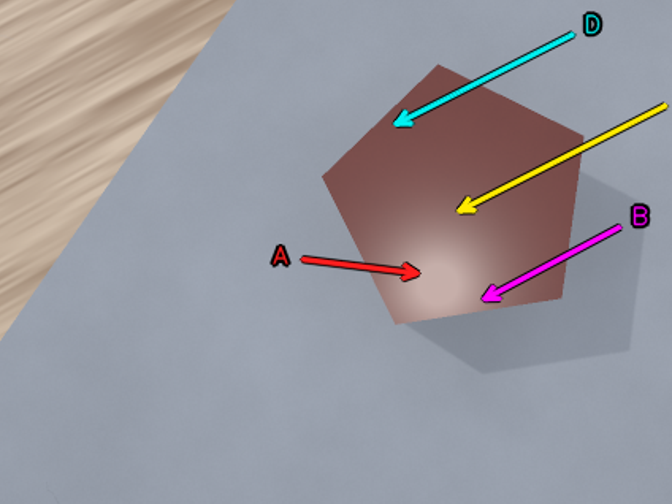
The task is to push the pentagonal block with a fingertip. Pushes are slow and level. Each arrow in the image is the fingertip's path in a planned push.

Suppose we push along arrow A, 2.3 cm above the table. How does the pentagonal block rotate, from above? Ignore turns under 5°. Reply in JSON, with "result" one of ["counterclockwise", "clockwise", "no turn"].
{"result": "counterclockwise"}
